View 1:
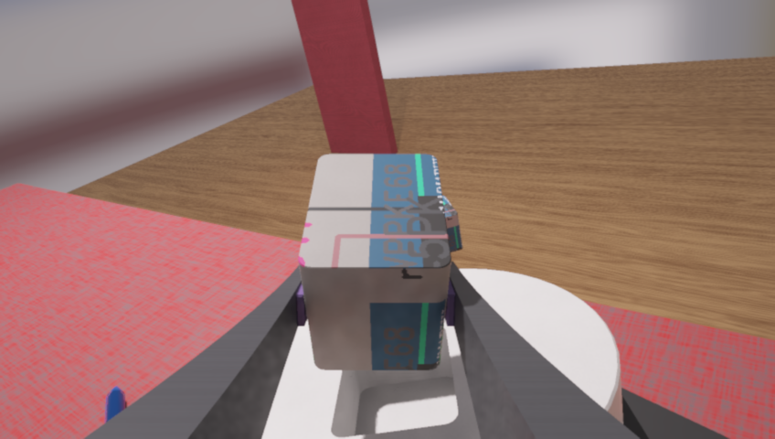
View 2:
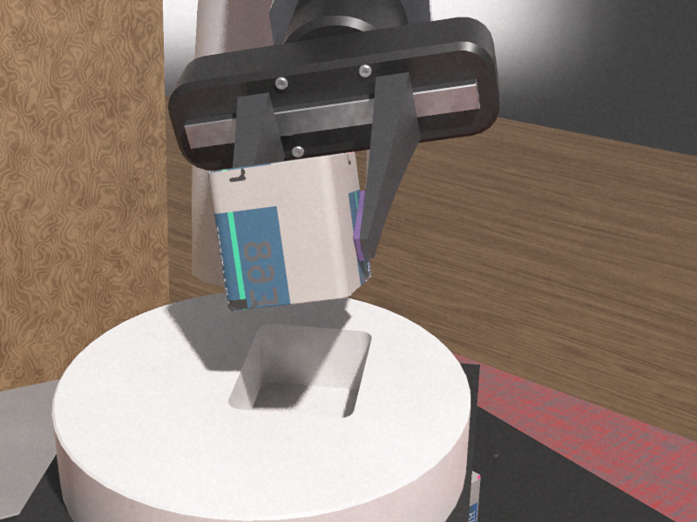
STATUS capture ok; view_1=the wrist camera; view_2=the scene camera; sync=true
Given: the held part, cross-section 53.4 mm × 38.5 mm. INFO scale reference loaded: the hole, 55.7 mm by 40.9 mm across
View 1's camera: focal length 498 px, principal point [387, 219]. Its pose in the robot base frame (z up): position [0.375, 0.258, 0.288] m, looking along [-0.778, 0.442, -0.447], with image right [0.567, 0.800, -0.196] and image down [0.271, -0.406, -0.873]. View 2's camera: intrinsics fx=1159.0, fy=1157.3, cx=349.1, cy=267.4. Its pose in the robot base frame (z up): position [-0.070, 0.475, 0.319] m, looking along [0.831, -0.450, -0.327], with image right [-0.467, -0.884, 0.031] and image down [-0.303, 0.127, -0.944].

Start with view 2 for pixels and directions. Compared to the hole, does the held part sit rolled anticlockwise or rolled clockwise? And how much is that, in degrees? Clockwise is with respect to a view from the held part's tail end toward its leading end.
0°
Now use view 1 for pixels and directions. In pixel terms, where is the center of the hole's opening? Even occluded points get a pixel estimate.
[395, 374]
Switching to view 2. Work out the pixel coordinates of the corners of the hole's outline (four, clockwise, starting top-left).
[261, 322], [373, 331], [351, 419], [224, 408]
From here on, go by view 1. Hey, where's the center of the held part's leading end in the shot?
[378, 303]
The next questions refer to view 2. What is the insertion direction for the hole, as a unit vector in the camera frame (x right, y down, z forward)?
[-0.01, 0.89, 0.45]
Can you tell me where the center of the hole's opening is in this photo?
[303, 367]
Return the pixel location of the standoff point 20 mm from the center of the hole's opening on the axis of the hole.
[303, 316]
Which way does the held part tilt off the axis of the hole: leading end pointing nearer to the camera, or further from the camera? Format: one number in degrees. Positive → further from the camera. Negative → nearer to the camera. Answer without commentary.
-21
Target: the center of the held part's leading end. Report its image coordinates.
[303, 292]
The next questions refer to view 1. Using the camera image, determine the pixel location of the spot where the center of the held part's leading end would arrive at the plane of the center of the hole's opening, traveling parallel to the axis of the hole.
[394, 373]
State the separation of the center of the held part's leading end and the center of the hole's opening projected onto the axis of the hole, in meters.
0.029 m
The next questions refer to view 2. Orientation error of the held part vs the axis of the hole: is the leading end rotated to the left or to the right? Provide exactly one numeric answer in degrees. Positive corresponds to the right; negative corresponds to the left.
8
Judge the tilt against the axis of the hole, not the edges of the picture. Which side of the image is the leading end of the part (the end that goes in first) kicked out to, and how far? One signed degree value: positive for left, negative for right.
-8°
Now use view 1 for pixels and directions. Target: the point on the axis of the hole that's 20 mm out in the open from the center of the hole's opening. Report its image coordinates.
[384, 326]
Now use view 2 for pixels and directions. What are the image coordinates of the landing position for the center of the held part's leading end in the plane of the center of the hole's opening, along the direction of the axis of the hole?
[304, 368]
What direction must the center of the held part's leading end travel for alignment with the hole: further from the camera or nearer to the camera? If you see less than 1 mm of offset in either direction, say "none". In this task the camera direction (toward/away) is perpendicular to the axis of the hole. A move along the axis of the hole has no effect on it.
none
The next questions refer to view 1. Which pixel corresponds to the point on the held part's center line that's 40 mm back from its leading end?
[376, 210]
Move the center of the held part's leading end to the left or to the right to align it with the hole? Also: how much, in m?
0.000 m
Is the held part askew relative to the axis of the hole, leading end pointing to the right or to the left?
Left
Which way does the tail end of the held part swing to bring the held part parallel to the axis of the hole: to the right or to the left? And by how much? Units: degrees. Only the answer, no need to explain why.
Left, 8°
